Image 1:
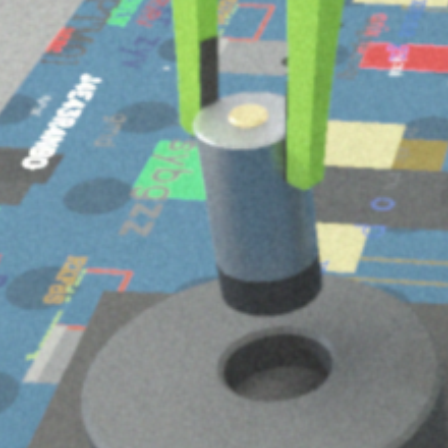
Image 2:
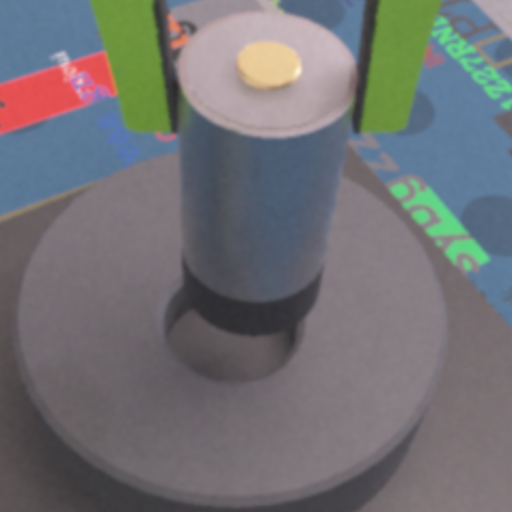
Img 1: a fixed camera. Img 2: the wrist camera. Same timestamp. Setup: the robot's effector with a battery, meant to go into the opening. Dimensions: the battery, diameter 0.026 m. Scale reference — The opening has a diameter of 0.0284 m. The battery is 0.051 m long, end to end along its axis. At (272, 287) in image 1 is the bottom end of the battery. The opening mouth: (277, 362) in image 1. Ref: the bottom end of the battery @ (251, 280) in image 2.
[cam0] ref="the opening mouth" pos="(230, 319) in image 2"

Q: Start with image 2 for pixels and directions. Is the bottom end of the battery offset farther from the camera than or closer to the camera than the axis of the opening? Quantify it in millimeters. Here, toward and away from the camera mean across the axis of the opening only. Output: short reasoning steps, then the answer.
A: Image 2: bottom at (251, 280), opening at (230, 319)
Image 1: bottom at (272, 287), opening at (277, 362)
Let g be the gap along the axis, d the offset away from image 2's camera, and s the offset to the right in image 2
s ≈ 3.6 mm
In image 2 it looks 7.6 mm out along the axis: 0.56 g + 0.83 d - 0.01 s = 7.6
In image 1 it looks 19.5 mm out along the axis: 0.78 g - 0.39 d + 0.48 s = 19.5
Solving: g = 20.5 mm, d = -4.6 mm
Answer: Closer, 4.6 mm
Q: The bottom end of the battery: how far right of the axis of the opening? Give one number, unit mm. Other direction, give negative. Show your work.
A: Bottom at (251, 280), opening at (230, 319)
Gap along the axis ≈ 20.4 mm
Pushed straight in, it lands at (246, 339)
Its miss has a component of 17.1 px right
Scale that way ≈ 4.79 px/mm
Offset = 17.1 / 4.79 = 3.6 mm
Answer: 3.6
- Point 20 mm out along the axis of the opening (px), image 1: (269, 301)
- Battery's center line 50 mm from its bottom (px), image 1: (248, 118)
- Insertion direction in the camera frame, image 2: [-0.06, 0.52, 0.85]
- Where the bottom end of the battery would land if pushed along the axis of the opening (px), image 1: (280, 349)
